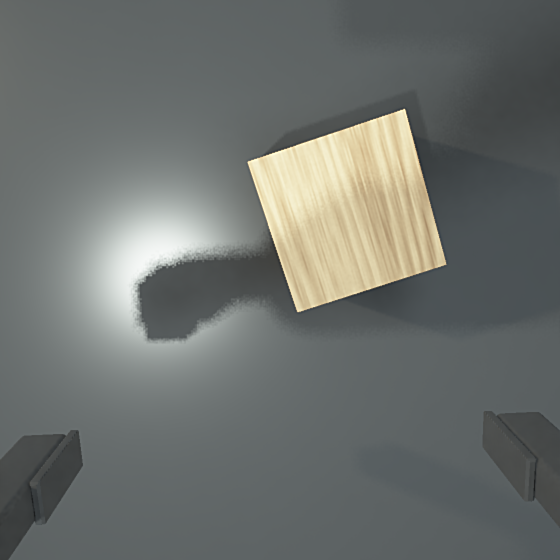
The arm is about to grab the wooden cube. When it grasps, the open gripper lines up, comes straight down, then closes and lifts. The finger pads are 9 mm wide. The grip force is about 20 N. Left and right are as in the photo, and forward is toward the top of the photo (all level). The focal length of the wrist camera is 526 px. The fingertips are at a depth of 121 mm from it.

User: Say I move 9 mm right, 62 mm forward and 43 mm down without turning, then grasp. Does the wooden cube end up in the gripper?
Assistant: Yes.

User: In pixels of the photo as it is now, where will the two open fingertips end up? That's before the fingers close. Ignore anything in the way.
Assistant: [151, 172] and [471, 159]

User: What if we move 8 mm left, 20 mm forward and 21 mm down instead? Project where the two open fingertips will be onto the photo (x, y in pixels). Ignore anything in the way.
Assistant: [74, 334] and [427, 318]

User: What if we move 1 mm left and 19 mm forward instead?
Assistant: [68, 370] and [481, 351]

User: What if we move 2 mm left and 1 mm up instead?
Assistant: [72, 450] and [477, 431]

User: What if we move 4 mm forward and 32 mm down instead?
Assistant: [119, 378] and [438, 364]

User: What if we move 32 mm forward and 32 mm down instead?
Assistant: [113, 280] and [444, 266]

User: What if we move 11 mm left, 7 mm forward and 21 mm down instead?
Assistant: [67, 382] and [413, 367]
